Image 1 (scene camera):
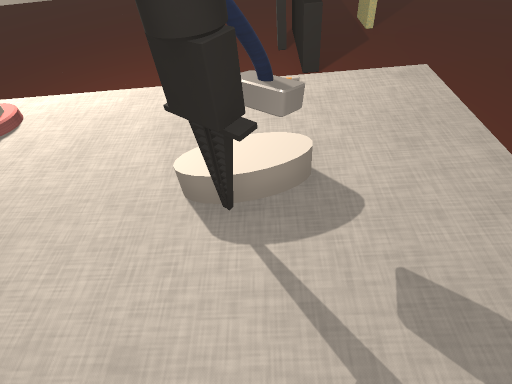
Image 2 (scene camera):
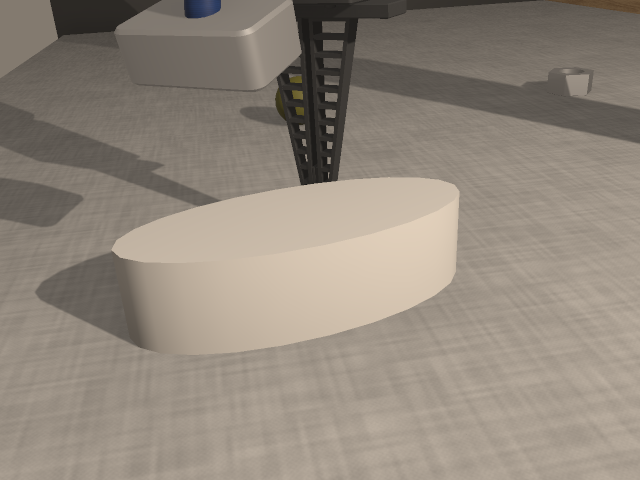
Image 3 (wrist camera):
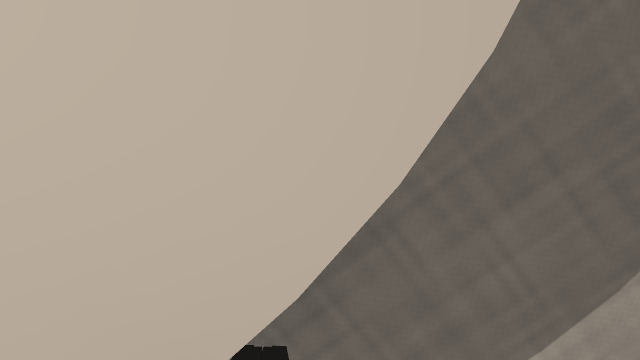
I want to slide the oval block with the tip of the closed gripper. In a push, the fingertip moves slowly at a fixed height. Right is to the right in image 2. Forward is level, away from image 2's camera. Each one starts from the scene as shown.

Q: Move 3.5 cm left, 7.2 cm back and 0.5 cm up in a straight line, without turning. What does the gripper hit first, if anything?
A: The oval block

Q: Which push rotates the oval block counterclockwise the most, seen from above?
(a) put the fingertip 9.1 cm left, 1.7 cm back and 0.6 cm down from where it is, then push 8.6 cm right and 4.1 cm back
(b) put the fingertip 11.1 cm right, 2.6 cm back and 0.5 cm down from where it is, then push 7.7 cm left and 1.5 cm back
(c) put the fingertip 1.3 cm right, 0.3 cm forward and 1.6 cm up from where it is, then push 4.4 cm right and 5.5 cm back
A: (a)

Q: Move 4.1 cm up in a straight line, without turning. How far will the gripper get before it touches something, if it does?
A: All the way

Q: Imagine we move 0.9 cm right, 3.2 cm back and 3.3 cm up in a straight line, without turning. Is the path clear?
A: No.
